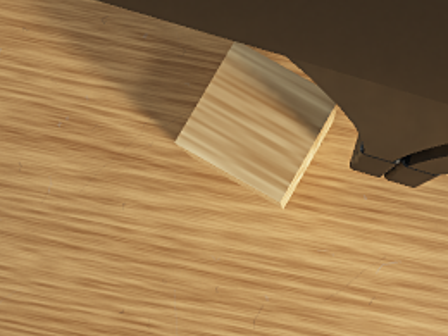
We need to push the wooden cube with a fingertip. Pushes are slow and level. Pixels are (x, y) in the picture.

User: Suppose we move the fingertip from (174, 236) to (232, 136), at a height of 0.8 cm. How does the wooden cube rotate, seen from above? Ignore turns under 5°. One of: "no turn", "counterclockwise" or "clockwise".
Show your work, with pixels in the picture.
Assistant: In the picture, it goes mostly up.
The center of mass is at (261, 131). Projected to the push's height, it's at (262, 135).
The push's line passes left of the center of mass.
Pushing up, left of the center of mass, turns it clockwise.
Answer: clockwise
